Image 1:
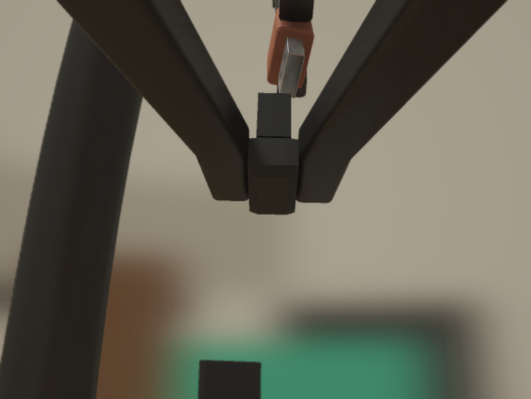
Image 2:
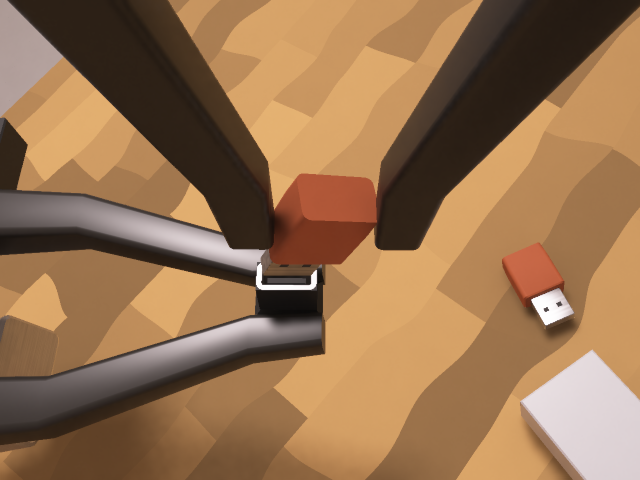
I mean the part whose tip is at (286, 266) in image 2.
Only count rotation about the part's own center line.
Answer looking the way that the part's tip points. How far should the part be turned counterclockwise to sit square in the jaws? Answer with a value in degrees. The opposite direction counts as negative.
-10.3
